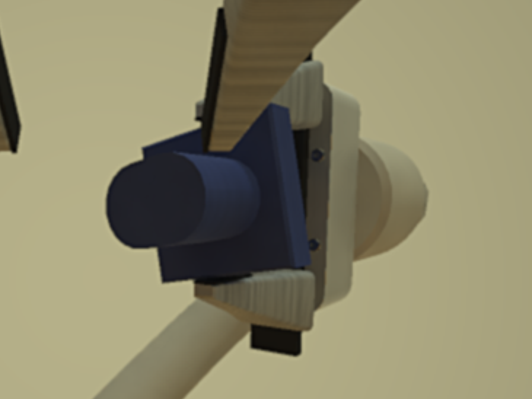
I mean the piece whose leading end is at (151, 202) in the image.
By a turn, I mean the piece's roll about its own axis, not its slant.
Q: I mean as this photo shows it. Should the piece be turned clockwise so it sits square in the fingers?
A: Yes

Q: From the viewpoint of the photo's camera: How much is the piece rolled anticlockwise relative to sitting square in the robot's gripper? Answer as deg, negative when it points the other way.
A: +10
